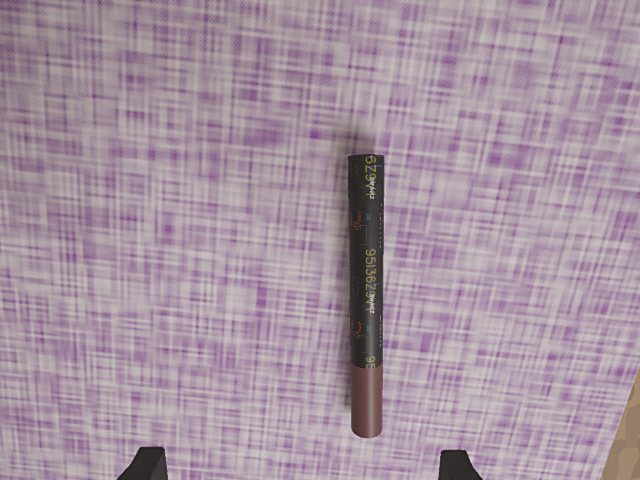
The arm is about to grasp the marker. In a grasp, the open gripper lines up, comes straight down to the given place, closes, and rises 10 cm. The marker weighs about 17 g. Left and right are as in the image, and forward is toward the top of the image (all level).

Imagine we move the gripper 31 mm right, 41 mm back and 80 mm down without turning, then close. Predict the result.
It's held firmly, and lifts cleanly.

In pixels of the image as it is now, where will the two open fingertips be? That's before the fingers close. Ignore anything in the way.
(282, 418) and (455, 419)
